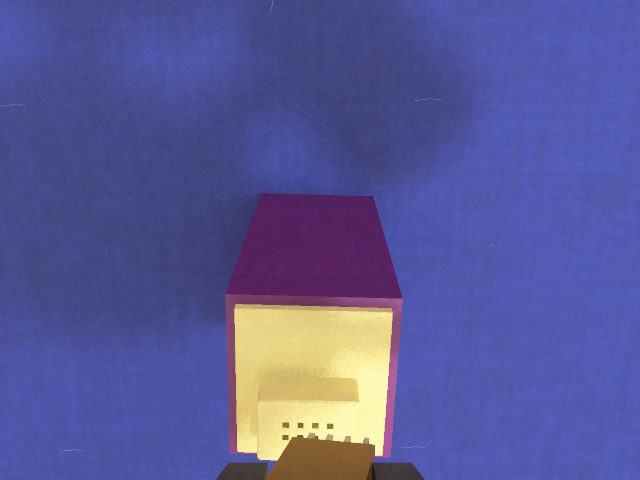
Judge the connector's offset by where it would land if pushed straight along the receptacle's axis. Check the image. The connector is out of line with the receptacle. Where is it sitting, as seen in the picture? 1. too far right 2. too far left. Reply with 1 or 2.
1
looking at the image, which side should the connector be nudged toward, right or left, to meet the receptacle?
left
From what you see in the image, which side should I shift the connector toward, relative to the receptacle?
The left
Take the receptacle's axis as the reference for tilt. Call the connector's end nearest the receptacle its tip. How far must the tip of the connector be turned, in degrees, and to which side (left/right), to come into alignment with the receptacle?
10 degrees, left
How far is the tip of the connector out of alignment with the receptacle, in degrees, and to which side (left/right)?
10 degrees, right
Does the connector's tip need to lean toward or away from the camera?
It needs to lean toward the camera.
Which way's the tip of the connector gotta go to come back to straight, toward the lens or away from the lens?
Toward
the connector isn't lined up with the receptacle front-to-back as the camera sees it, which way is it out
forward, toward the camera
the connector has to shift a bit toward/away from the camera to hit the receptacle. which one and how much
away, 15.1 mm
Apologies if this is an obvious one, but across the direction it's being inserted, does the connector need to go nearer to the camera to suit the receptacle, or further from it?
further
